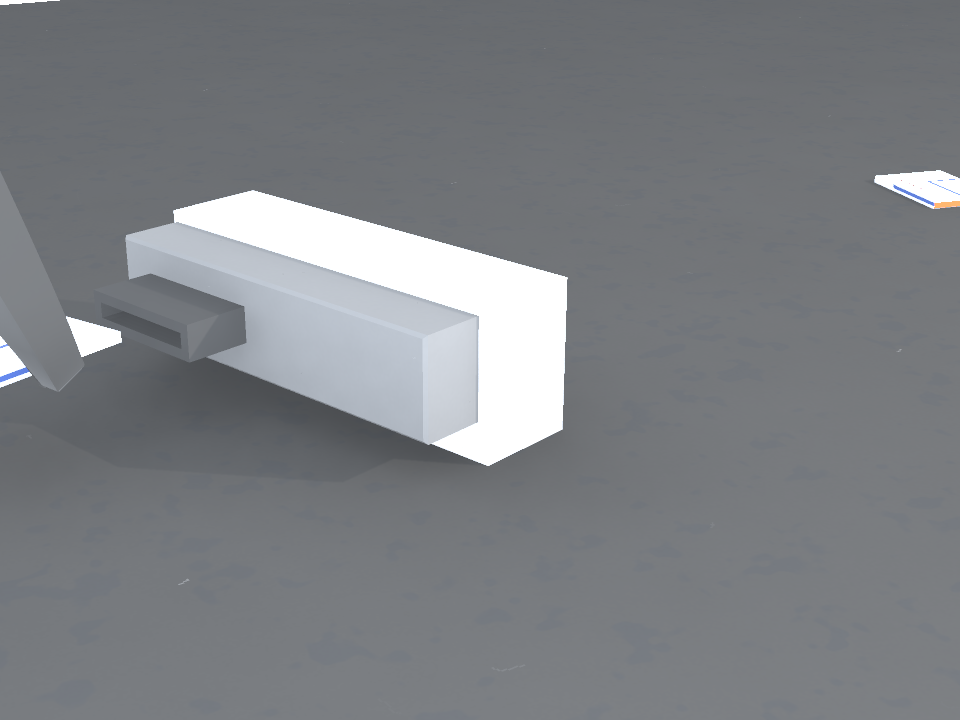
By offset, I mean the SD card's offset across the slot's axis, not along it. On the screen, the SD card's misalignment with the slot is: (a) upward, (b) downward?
(a) upward

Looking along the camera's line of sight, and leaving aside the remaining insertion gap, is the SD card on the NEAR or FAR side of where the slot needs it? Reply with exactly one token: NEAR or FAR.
FAR

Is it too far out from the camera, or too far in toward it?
Too far out from the camera, 2 mm.

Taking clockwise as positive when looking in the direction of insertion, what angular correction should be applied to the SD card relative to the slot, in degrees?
2°

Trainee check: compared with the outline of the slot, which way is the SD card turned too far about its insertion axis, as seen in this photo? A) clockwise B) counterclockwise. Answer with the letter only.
B

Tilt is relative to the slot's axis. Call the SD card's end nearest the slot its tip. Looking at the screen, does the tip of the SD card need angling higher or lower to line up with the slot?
Lower

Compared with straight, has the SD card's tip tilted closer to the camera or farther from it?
Farther from the camera.

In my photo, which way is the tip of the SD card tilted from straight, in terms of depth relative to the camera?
Away from the camera

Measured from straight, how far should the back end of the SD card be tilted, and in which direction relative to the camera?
4°, away from the camera
